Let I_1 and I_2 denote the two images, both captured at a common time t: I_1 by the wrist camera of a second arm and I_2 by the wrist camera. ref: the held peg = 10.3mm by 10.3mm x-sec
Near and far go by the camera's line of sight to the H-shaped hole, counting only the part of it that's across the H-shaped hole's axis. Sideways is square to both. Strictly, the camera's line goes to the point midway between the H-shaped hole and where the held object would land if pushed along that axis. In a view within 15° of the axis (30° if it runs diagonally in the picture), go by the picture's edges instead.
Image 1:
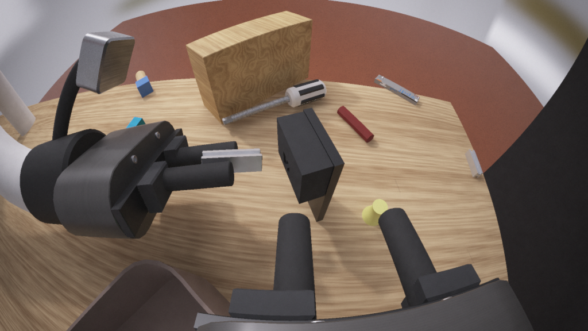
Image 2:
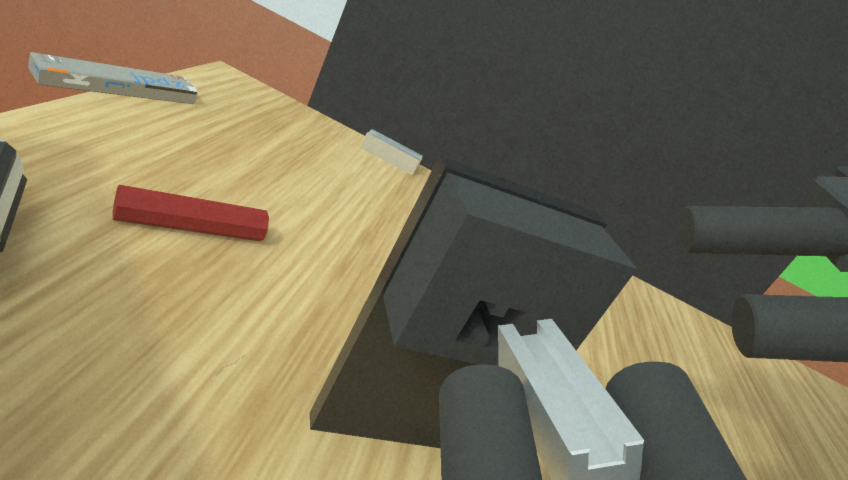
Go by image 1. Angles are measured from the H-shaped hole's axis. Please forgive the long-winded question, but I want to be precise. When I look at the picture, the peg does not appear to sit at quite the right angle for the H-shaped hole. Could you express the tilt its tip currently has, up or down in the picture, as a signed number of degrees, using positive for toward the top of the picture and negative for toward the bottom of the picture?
-13°

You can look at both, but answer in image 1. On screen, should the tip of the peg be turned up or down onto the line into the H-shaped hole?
up

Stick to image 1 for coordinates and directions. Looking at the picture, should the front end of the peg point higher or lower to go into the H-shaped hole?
higher

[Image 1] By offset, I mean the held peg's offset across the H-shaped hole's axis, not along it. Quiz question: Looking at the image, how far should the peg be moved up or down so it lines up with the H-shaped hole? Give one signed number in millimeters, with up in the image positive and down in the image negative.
-7 mm

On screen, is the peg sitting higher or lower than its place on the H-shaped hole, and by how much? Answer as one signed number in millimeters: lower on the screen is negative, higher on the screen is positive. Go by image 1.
+7 mm

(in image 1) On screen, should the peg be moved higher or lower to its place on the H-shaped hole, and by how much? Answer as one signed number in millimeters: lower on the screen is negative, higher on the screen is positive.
-7 mm

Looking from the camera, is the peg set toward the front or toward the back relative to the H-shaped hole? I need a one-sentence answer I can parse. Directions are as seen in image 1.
It is set toward the front.

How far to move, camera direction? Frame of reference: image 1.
6 mm away from the camera.

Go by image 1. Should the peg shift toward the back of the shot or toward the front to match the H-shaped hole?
Toward the back

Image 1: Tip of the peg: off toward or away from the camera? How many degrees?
Away, 5°

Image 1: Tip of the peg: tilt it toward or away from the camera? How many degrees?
Toward, 5°
